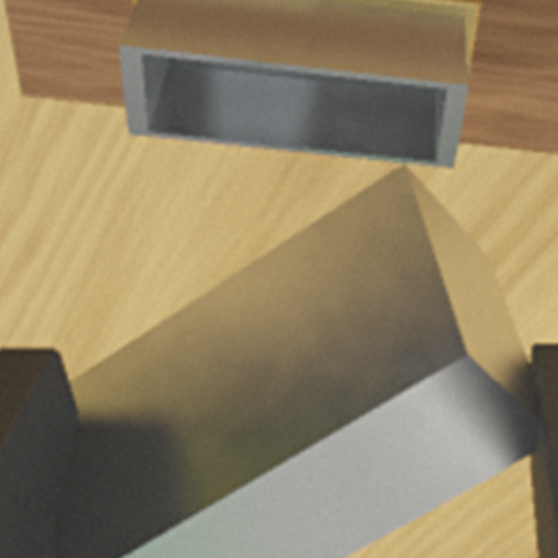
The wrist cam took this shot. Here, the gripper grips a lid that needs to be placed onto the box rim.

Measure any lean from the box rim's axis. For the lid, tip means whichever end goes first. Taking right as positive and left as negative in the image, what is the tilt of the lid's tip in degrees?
-13°
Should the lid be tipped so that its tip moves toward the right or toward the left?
Its tip should move toward the right.
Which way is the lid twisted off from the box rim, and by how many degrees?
Counterclockwise, 39°
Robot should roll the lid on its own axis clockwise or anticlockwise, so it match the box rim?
clockwise
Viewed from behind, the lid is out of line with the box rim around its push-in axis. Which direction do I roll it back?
Clockwise
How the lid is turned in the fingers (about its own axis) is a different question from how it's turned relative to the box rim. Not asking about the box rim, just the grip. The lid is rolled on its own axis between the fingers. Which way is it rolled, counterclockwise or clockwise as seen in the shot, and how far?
Counterclockwise, 31°
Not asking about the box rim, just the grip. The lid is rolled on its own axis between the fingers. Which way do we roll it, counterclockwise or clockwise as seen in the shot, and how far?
Clockwise, 31°
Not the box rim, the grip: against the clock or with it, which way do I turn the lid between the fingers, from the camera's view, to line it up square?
with
